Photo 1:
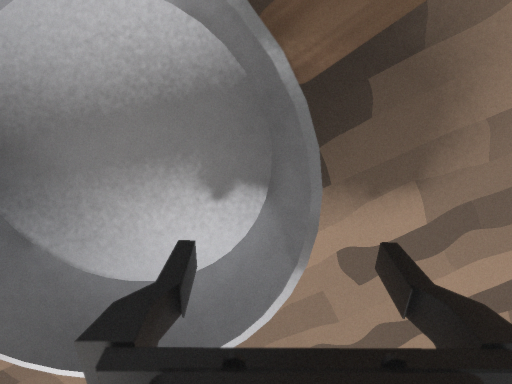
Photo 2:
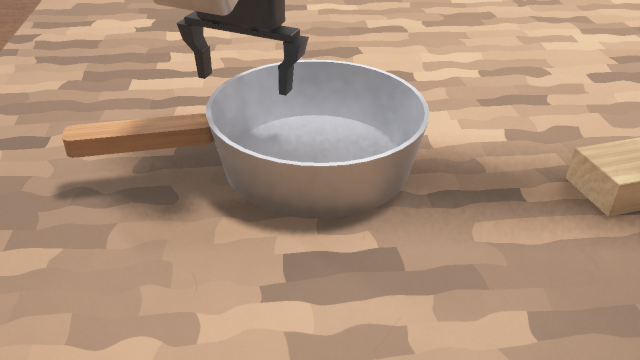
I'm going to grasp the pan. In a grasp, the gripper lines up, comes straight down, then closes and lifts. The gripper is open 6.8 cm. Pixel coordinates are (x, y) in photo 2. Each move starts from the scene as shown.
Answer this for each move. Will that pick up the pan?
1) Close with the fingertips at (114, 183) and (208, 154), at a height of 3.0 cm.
No.
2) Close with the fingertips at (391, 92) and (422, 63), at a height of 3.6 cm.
No.
